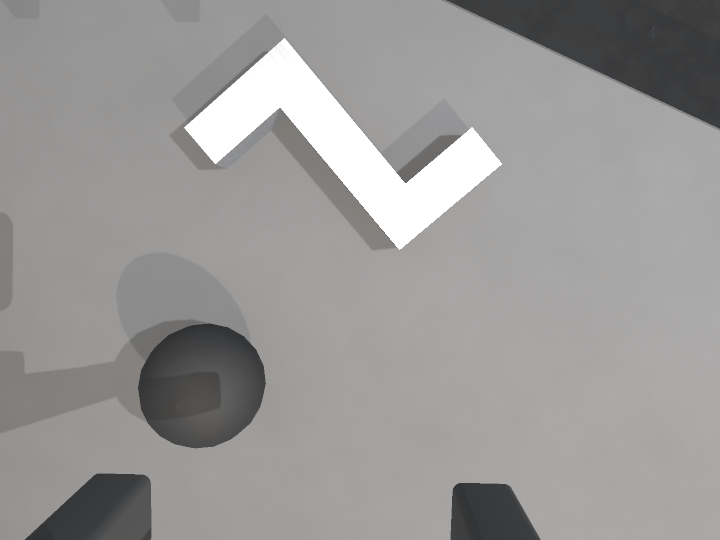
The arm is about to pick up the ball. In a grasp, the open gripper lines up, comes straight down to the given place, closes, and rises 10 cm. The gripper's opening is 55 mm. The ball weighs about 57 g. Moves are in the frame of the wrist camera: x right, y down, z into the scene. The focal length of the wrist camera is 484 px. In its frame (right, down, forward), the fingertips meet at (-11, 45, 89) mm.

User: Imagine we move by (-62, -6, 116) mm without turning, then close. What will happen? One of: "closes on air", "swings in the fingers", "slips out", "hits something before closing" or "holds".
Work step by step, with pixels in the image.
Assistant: Open fingertips: (122, 360) and (252, 363)
Their height above the table: 52 mm
Way in: clear.
The fingers overlap it by 2 mm from their tips.
They meet a corner or a slope.
That's too steep for friction to hold.
Answer: slips out
